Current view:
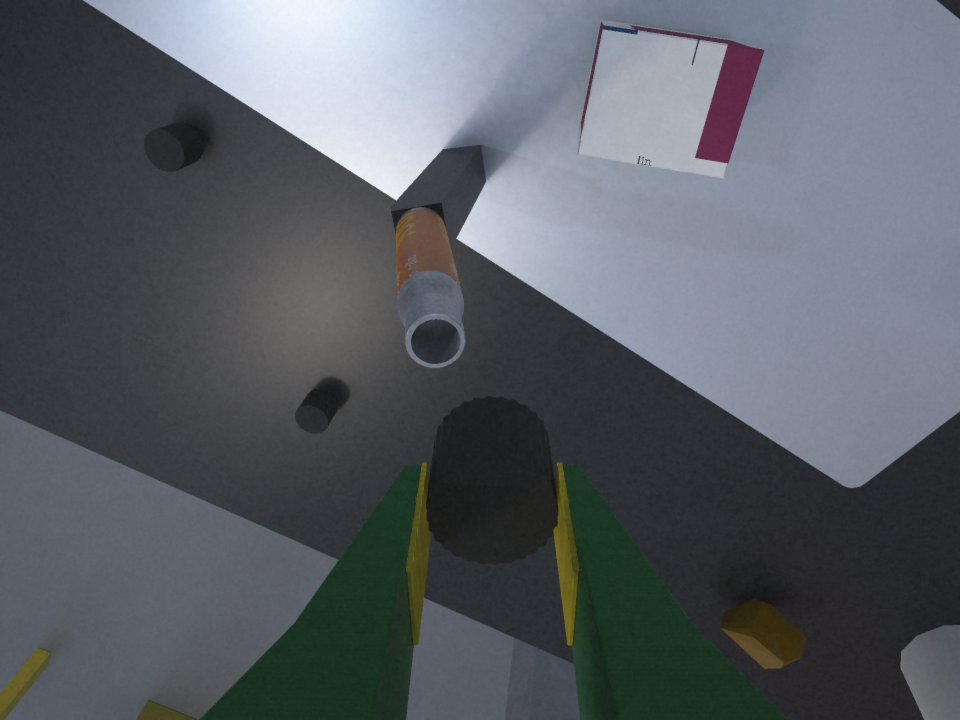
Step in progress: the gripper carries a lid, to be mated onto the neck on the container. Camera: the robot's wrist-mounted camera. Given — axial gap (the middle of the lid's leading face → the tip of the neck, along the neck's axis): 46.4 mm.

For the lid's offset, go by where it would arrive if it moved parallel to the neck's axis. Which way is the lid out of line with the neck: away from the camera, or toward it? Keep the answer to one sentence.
It is out of line away from the camera.
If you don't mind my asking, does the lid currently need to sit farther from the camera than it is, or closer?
closer
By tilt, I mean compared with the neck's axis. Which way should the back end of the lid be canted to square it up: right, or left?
It should be canted right.
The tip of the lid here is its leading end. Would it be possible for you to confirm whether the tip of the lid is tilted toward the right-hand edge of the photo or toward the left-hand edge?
It is tilted toward the right-hand edge.
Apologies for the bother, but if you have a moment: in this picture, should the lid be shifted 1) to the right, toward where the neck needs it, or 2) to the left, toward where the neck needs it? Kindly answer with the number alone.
2
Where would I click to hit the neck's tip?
(435,341)
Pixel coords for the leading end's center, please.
(491,445)
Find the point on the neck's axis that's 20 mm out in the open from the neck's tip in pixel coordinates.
(440,378)
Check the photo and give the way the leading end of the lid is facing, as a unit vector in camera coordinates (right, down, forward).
[0.01, -0.46, 0.89]
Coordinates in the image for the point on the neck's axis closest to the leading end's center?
(449,442)
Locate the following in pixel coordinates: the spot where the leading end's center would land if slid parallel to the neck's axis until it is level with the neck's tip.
(468,344)
